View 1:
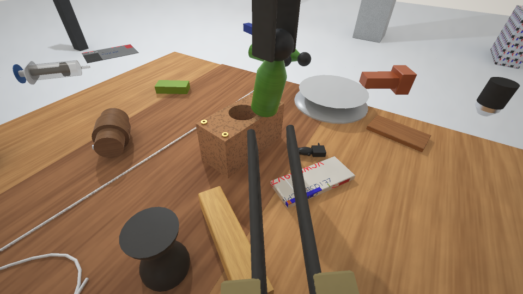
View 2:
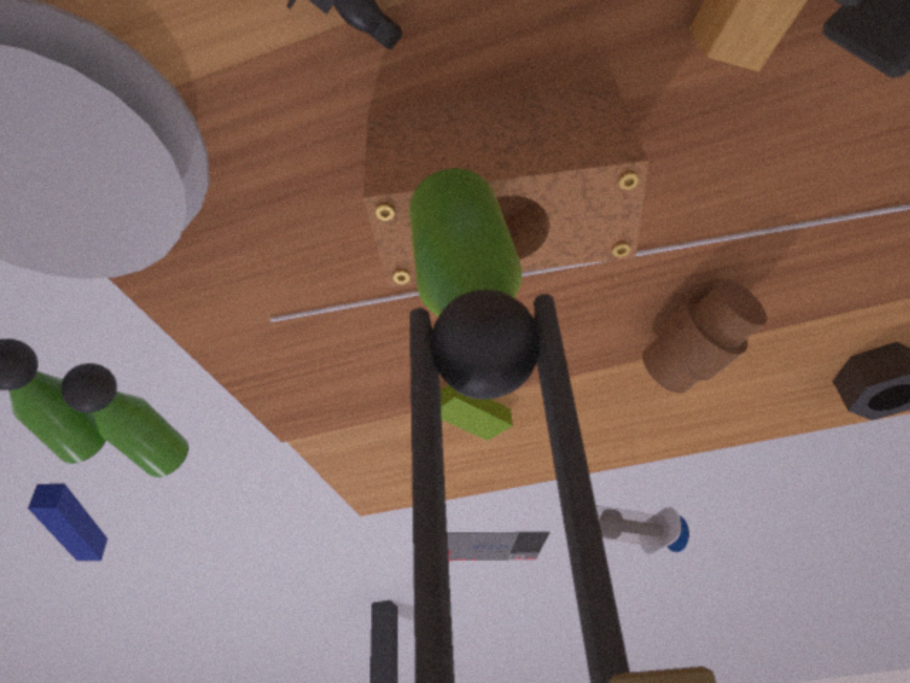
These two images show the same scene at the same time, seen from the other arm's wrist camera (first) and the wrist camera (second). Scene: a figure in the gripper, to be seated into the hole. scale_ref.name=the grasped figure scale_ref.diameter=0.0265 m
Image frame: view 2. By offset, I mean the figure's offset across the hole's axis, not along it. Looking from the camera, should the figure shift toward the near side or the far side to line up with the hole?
Far side

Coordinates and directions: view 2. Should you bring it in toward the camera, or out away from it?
Out away from it

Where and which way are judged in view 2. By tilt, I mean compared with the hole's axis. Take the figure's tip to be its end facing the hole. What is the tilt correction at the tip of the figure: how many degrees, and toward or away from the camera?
14° toward the camera

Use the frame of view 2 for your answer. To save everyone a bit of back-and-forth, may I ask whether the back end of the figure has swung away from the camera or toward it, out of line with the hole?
Toward

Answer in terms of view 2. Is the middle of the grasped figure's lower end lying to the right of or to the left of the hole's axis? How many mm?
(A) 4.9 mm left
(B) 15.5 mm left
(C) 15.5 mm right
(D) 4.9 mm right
B

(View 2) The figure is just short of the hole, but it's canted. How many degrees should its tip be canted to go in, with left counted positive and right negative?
-5°

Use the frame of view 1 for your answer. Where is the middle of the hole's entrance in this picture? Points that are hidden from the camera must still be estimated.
(242, 112)

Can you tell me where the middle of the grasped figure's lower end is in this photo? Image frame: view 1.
(264, 107)

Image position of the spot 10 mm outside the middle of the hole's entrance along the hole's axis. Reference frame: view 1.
(242, 103)

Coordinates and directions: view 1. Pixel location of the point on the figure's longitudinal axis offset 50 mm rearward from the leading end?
(274, 64)

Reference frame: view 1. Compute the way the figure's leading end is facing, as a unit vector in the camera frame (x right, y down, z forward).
[-0.15, 0.60, 0.78]

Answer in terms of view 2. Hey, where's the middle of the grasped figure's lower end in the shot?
(453, 210)

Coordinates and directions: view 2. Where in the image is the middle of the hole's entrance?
(506, 230)

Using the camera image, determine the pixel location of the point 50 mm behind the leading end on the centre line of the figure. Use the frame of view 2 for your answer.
(474, 300)

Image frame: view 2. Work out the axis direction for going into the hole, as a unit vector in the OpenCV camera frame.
[-0.05, -0.77, 0.64]

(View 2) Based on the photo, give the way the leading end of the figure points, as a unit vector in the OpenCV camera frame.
[-0.11, -0.59, 0.80]

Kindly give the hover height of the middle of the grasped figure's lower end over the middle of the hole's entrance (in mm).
4.2 mm

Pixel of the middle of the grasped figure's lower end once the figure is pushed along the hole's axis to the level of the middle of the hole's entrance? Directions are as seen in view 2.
(452, 201)

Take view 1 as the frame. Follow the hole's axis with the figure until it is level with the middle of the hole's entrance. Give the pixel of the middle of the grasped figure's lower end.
(264, 111)
